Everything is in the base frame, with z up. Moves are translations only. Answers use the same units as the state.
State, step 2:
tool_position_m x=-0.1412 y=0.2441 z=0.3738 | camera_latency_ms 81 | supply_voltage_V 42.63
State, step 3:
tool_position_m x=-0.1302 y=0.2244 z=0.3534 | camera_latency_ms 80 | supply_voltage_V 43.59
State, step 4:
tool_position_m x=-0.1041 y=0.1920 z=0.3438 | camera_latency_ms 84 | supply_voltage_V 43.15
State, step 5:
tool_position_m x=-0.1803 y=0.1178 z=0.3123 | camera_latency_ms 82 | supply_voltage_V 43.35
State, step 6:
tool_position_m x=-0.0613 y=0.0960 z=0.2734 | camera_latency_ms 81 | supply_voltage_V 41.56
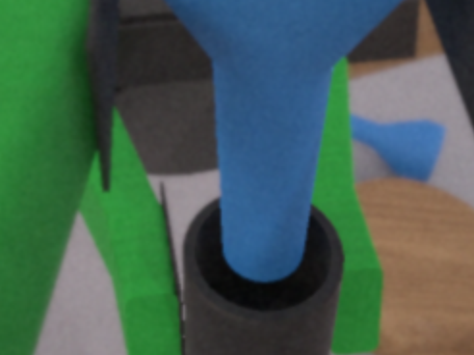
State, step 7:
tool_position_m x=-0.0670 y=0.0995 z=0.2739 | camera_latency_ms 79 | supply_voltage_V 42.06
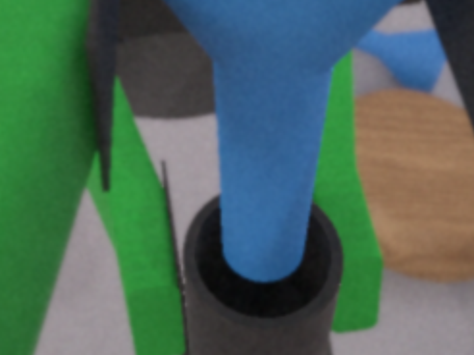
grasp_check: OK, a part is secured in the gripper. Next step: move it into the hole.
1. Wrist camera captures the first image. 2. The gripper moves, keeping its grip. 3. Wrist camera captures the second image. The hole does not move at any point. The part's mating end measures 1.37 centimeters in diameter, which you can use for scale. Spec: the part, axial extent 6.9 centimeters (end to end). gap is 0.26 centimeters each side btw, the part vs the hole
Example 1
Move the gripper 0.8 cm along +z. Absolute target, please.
x=-0.0670 y=0.0995 z=0.2819
